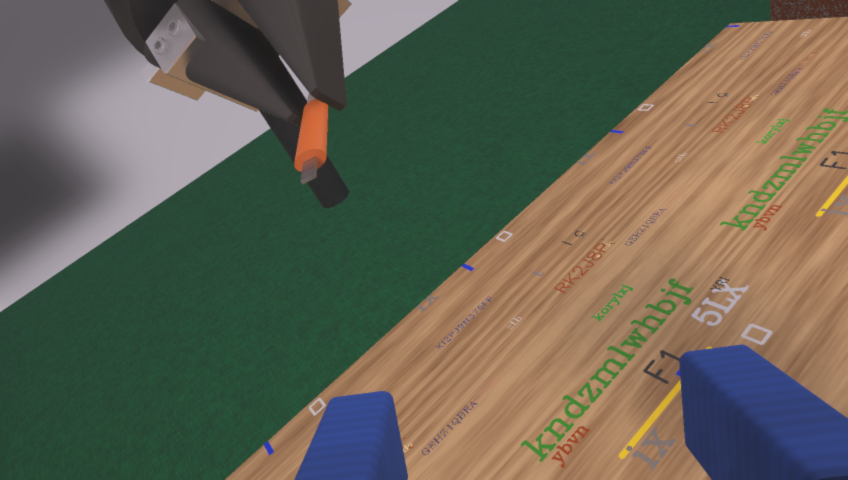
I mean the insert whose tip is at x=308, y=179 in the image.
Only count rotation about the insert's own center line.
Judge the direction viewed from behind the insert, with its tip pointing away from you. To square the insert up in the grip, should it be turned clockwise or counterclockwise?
clockwise
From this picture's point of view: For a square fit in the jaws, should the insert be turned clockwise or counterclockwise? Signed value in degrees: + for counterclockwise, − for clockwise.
19
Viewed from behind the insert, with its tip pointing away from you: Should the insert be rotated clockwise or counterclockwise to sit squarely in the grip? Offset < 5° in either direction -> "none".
clockwise
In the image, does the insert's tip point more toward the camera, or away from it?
toward
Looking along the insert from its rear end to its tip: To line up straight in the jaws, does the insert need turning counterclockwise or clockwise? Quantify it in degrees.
clockwise, 19°
